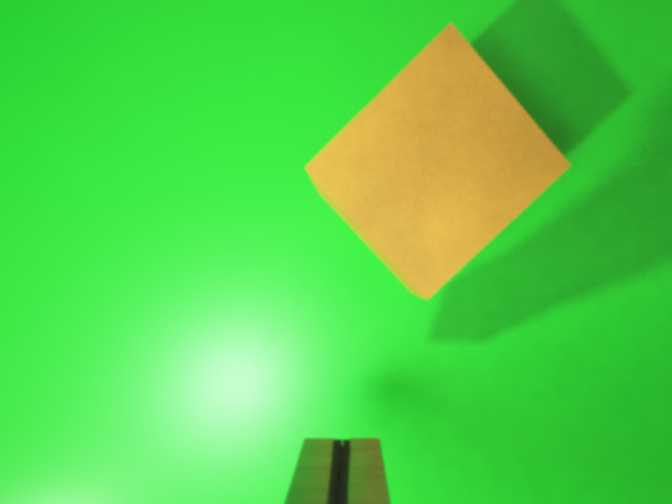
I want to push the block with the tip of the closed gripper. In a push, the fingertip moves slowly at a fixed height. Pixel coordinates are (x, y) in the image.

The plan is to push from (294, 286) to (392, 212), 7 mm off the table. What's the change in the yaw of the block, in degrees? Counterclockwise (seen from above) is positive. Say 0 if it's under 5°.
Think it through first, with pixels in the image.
In the image, it goes mostly right.
The center of mass is at (428, 180). Projected to the push's height, it's at (424, 186).
The push's line passes through the center of mass.
Pushing right, through the center of mass, slides it with almost no turn.
Answer: 0
